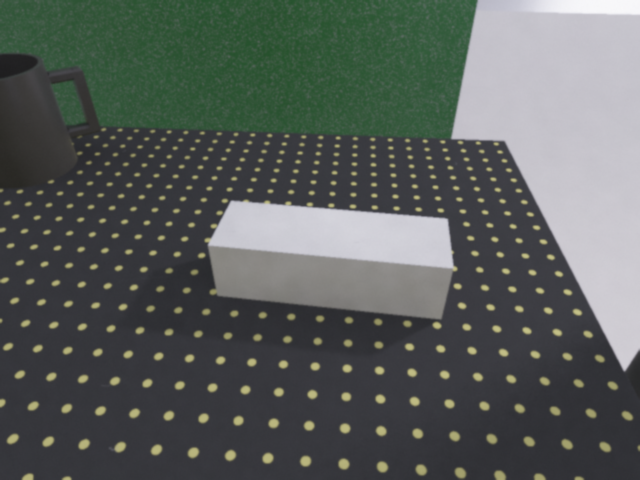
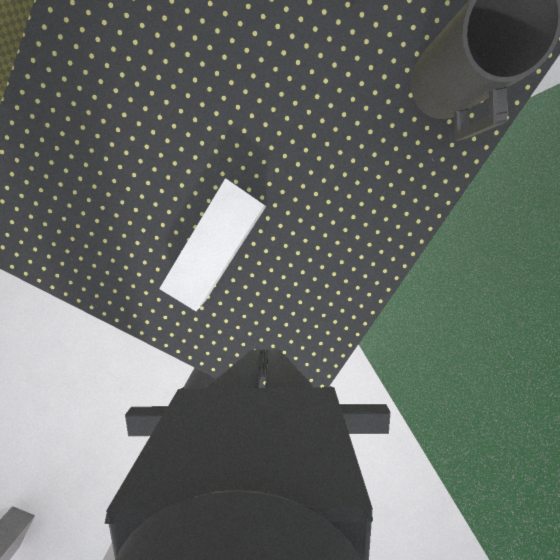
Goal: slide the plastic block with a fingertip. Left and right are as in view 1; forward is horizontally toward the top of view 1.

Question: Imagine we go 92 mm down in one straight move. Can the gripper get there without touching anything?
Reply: Yes.
